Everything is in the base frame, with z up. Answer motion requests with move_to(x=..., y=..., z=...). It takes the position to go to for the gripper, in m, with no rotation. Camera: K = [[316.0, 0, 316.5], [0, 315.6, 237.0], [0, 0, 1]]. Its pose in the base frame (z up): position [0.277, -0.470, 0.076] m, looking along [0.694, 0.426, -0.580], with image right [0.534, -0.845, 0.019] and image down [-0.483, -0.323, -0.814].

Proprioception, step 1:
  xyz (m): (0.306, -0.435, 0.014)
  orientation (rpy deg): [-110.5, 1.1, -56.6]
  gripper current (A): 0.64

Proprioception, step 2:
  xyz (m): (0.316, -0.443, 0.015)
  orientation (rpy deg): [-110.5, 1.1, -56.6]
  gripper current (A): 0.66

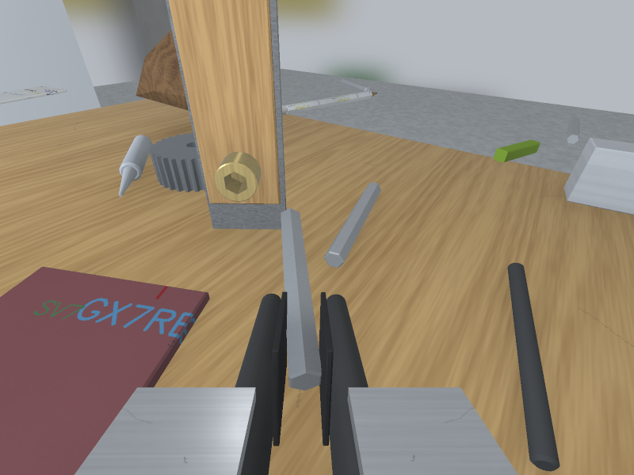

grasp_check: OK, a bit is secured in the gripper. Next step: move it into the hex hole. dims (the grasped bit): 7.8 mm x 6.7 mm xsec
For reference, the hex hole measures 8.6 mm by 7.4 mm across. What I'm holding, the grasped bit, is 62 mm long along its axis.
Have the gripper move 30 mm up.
move_to(x=0.316, y=-0.443, z=0.045)
